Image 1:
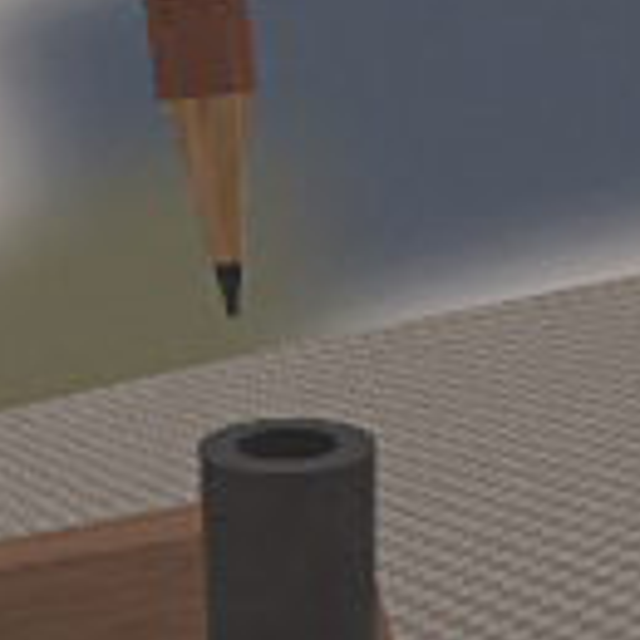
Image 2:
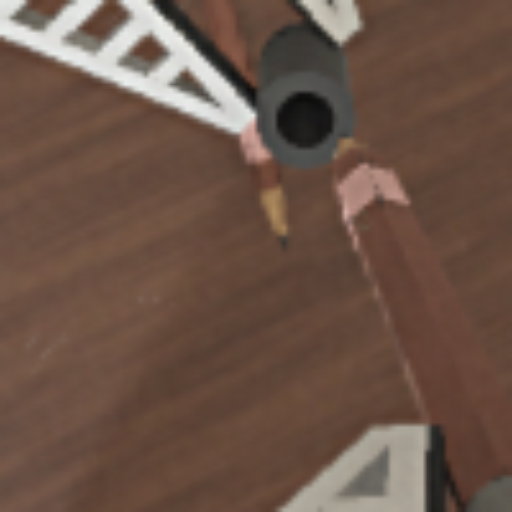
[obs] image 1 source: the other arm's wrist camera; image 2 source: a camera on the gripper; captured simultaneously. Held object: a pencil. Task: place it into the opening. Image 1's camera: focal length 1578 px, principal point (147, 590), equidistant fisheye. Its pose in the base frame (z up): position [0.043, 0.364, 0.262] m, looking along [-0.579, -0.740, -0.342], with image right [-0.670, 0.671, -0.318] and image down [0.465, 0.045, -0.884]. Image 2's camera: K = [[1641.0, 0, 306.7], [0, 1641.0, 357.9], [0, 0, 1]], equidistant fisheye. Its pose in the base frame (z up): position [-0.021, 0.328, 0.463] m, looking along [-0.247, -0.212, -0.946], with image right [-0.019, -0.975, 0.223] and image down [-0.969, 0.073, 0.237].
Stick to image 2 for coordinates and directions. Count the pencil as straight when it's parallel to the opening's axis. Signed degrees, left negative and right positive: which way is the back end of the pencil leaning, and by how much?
+5°
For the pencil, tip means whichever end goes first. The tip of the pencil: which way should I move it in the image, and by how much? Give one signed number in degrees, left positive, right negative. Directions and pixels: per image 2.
-5°
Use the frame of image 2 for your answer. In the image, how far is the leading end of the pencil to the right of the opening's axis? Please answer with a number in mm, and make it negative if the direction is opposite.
5.3
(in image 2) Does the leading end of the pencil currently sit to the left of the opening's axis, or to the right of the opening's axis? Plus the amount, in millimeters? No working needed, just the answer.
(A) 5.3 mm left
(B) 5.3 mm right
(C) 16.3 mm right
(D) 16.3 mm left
B
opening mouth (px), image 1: (286, 443)
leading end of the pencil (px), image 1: (233, 316)
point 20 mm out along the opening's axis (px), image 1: (279, 210)
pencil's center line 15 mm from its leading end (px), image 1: (212, 140)
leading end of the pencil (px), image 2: (342, 137)
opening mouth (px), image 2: (305, 120)
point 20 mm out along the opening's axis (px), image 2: (306, 157)
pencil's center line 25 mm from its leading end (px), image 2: (365, 187)
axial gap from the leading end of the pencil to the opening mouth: 10.4 mm
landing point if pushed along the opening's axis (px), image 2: (340, 118)
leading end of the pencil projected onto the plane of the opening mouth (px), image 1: (237, 433)
